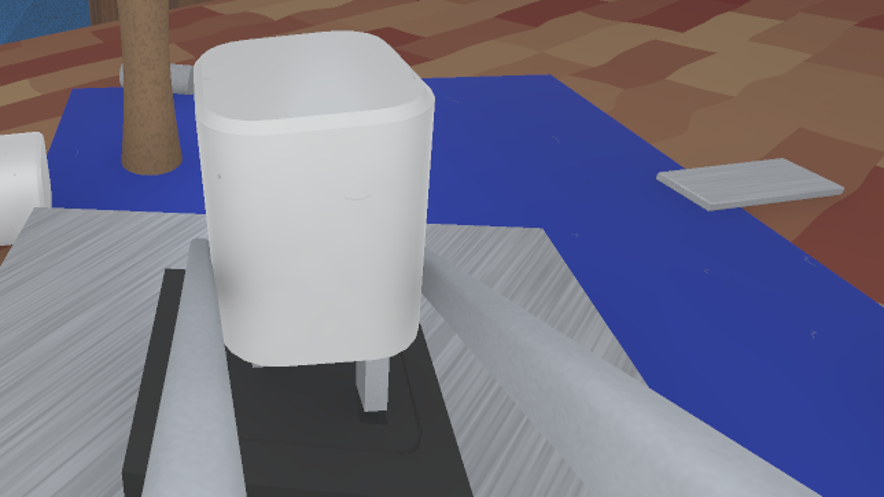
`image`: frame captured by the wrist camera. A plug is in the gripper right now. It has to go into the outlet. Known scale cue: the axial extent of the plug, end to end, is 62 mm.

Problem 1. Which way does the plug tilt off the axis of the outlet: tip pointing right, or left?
right

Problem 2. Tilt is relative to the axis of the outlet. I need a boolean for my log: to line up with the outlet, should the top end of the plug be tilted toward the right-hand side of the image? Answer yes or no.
yes

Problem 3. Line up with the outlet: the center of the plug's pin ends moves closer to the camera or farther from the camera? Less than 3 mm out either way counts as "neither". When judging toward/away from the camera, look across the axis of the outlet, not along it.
neither

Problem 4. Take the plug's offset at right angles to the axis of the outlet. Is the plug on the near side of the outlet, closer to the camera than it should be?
Yes

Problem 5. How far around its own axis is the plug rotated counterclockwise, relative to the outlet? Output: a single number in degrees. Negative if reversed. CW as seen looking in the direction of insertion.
6

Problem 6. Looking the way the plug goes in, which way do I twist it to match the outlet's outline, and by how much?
Clockwise, 6°

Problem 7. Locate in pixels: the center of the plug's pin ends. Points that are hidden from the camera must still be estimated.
(308, 357)

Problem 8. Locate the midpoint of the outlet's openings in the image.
(314, 358)

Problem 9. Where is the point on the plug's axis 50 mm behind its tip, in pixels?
(302, 136)

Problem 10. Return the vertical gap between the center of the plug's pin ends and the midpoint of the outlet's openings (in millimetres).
1.0 mm

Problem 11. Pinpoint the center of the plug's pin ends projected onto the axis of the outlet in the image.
(314, 354)

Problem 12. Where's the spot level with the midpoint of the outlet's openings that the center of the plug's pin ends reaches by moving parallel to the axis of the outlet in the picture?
(308, 361)

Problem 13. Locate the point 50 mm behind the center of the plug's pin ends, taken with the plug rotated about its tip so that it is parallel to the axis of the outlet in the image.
(327, 136)
